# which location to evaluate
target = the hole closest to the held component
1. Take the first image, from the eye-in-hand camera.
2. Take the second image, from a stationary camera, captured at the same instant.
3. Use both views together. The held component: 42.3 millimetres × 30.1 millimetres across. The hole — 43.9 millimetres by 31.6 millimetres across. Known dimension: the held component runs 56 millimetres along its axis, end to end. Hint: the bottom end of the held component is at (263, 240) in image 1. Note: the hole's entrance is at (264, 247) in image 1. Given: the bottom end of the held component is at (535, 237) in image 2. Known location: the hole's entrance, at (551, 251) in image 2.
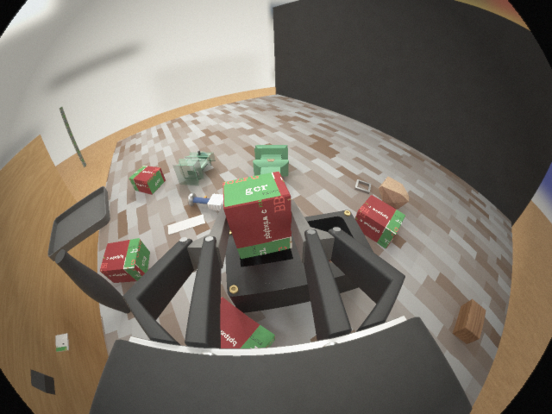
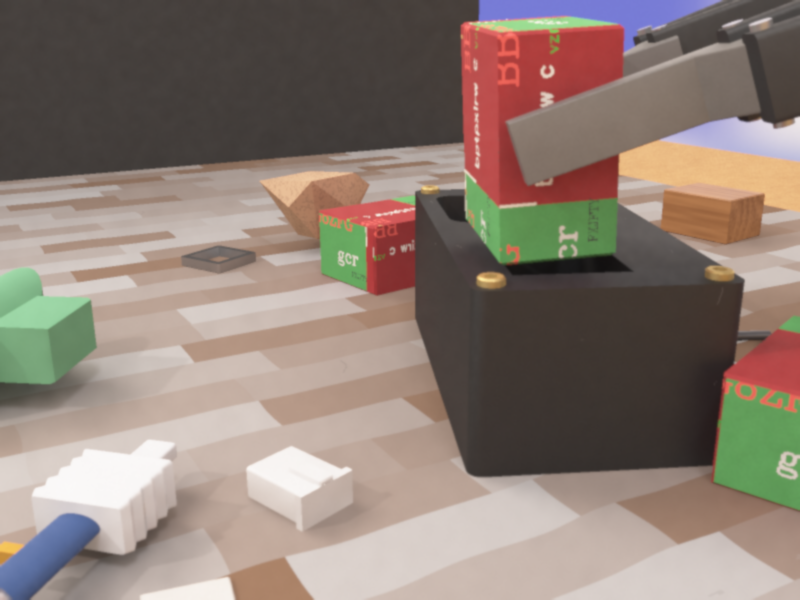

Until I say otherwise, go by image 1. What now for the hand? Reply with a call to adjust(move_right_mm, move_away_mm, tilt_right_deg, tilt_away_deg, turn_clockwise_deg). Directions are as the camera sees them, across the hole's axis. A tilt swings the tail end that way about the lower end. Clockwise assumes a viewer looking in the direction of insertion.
adjust(0.4, -4.8, 3, -3, 2)
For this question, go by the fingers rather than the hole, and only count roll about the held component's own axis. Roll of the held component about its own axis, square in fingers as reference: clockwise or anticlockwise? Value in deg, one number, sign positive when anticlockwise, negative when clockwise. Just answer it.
7
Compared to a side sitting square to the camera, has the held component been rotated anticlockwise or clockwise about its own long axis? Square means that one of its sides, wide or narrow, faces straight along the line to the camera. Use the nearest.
anticlockwise
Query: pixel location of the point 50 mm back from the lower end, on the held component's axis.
(255, 194)
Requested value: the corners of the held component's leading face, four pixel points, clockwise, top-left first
(238, 233), (282, 224), (290, 247), (242, 258)
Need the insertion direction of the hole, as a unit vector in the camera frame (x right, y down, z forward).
[0.04, 0.73, 0.68]
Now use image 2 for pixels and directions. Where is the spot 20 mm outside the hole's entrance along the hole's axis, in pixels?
(555, 180)
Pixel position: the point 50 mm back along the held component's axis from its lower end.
(535, 49)
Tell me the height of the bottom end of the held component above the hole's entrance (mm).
4 mm
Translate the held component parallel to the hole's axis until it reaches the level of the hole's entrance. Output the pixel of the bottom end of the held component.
(534, 252)
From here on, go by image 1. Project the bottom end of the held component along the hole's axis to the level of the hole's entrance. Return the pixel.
(263, 243)
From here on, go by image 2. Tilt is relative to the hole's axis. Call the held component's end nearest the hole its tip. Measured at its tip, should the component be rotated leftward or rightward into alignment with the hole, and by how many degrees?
Leftward, 2°
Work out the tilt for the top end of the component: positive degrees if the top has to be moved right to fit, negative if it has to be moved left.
+2°
